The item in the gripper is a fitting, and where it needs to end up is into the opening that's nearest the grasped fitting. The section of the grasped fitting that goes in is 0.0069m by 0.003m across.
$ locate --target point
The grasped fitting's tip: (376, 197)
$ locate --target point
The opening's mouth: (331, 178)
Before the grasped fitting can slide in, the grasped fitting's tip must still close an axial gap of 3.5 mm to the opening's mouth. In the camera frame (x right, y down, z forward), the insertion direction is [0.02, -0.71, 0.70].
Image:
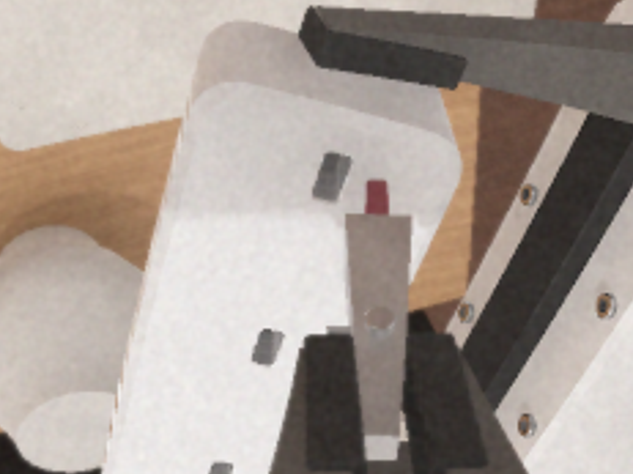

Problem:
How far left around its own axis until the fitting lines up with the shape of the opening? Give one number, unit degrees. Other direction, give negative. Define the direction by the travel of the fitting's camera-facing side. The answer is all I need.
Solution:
-17.7

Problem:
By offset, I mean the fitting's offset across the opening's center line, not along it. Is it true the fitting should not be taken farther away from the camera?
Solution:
Yes

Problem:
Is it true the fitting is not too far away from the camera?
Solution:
No

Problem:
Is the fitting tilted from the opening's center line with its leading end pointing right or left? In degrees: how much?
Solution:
Right, 4.6 deg

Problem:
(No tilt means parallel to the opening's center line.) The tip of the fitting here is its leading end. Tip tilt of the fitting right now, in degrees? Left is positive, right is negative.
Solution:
-4.6°

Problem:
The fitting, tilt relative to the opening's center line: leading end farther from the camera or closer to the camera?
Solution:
Closer

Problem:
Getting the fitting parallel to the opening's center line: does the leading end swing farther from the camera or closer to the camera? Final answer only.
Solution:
Farther

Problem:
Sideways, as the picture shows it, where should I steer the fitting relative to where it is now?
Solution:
Further left

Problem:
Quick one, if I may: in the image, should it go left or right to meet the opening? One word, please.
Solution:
left

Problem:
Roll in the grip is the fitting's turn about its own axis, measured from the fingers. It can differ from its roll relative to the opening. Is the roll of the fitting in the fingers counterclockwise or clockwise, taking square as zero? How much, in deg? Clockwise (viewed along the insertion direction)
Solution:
Counterclockwise, 0.3 deg

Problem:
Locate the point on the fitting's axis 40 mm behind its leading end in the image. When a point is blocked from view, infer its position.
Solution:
(378, 447)

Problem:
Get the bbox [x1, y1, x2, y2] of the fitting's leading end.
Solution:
[364, 178, 388, 215]

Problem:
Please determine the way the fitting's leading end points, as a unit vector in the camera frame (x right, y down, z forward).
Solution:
[0.07, -0.82, 0.56]

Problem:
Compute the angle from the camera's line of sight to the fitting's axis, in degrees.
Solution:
43.1 deg

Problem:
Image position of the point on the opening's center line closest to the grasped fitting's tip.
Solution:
(332, 191)

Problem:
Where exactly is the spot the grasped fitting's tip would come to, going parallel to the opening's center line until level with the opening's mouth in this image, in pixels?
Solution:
(374, 183)

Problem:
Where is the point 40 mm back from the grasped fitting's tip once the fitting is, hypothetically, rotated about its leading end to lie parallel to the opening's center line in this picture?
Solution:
(405, 407)
